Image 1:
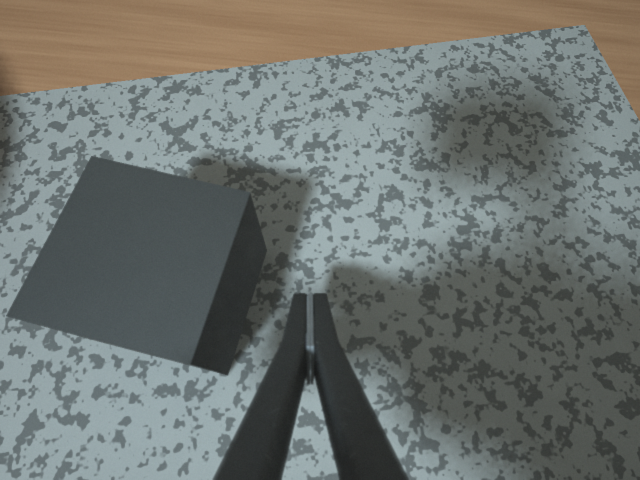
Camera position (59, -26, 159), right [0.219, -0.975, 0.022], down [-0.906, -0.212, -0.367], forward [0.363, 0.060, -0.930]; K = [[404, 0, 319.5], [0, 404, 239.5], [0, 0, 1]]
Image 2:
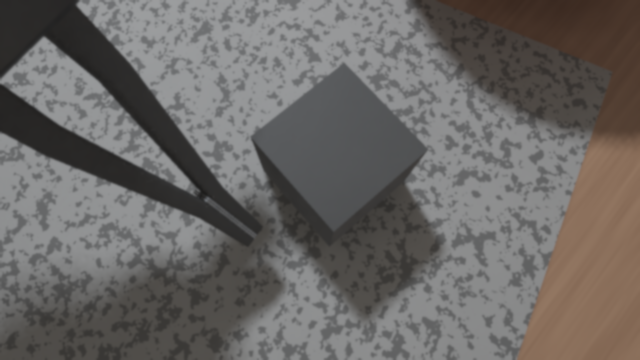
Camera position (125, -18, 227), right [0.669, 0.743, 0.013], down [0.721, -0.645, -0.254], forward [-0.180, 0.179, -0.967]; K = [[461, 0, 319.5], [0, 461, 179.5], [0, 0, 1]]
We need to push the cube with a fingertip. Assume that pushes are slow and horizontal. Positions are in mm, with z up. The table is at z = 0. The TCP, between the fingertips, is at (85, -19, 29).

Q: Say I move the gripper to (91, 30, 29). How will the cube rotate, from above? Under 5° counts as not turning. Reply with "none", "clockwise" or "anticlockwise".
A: anticlockwise
